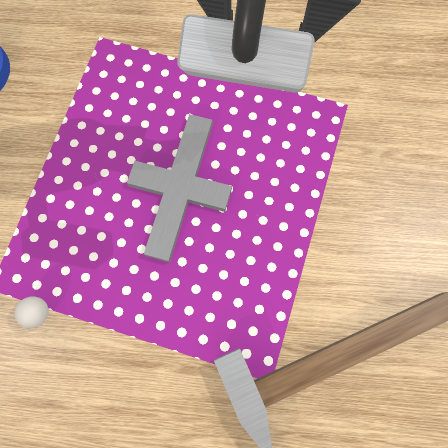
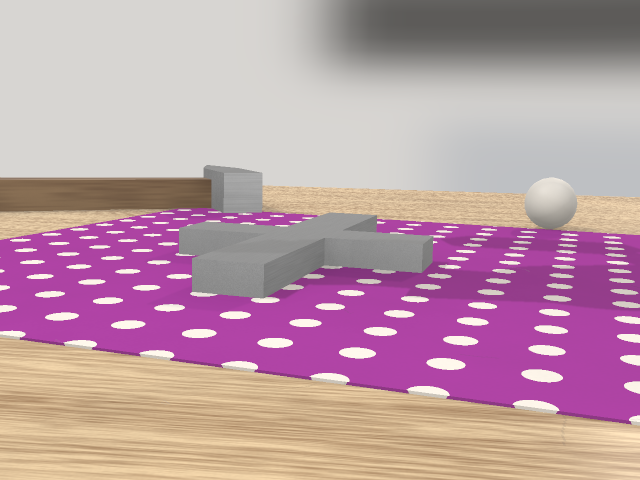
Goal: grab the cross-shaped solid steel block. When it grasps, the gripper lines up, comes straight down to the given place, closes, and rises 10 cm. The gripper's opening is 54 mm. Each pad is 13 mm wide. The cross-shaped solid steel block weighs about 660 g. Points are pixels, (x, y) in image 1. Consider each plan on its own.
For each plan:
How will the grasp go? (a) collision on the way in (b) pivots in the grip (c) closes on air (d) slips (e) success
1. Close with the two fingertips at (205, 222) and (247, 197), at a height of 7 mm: d
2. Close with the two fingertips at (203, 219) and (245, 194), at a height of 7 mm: d
